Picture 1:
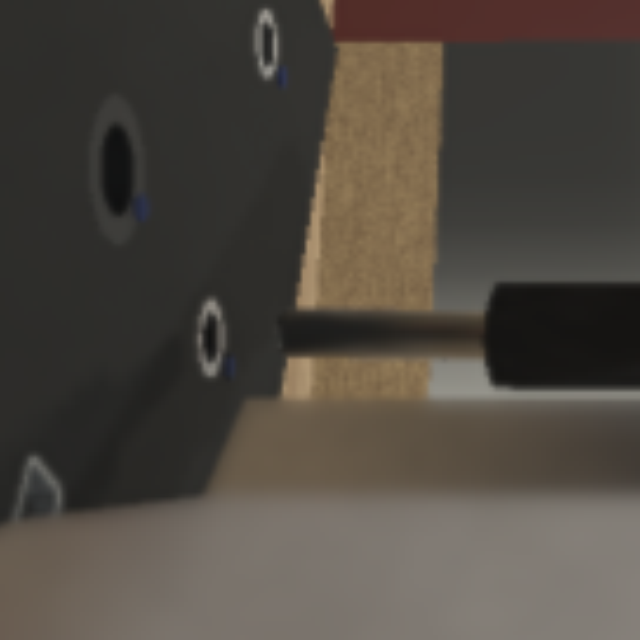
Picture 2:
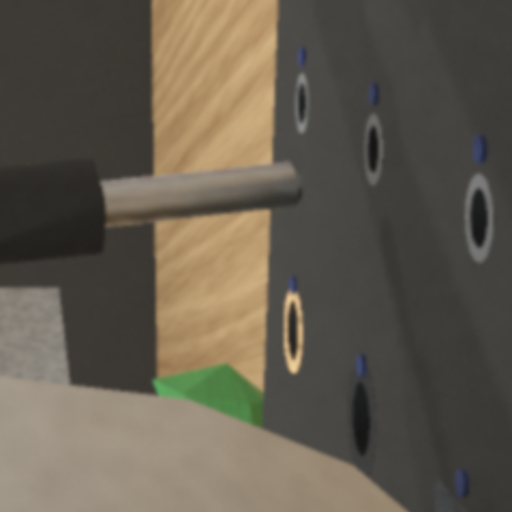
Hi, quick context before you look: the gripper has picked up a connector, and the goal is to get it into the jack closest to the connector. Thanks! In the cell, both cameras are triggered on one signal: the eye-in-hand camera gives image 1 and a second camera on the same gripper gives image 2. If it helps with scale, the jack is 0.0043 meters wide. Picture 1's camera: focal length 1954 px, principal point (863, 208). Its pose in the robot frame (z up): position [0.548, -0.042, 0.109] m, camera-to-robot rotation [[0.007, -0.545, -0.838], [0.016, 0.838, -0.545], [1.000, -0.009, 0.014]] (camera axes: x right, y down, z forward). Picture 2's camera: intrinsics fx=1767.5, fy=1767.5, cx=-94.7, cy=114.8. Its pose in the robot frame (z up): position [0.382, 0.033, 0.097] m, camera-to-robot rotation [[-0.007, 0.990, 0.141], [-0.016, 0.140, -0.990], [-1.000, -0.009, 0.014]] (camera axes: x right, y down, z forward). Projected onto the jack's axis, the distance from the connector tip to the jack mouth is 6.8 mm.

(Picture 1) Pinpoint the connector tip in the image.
(282, 333)

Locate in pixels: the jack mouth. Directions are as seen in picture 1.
(210, 337)

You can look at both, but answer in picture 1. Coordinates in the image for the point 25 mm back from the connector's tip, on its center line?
(585, 336)

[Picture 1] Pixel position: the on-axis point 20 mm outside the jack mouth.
(454, 335)

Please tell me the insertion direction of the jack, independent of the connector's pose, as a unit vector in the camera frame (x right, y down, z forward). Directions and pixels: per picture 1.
[-1.00, 0.01, -0.01]

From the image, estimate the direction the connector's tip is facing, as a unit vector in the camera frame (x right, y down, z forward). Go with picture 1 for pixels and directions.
[-0.99, 0.00, 0.11]

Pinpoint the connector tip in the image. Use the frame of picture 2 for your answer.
(297, 183)

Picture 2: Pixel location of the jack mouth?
(373, 149)

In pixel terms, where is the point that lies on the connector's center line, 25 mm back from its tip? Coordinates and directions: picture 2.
(15, 213)

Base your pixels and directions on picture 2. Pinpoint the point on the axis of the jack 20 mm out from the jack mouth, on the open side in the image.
(146, 147)

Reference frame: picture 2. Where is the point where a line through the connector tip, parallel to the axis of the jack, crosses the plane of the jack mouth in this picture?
(375, 184)

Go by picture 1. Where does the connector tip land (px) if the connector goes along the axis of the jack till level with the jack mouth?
(198, 333)

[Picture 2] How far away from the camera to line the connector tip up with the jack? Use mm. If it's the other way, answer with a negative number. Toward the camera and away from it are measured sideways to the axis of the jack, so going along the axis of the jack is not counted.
0.8

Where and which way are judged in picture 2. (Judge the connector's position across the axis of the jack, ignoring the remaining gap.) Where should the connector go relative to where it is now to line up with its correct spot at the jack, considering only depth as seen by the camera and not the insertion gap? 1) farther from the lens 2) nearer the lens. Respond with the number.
1

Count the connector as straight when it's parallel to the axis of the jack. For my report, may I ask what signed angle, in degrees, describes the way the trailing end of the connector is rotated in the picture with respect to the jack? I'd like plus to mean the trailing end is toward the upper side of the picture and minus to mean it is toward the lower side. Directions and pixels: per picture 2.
-7°

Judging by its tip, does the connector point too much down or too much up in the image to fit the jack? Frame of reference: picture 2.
up

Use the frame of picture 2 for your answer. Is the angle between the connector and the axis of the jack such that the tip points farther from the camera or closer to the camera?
Farther

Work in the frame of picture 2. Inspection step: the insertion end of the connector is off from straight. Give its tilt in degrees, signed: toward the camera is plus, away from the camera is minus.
-4°

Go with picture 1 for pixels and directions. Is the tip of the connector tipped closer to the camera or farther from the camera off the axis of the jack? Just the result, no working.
Farther

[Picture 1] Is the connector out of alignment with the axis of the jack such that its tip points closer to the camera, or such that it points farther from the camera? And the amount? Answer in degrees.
Farther, 7°
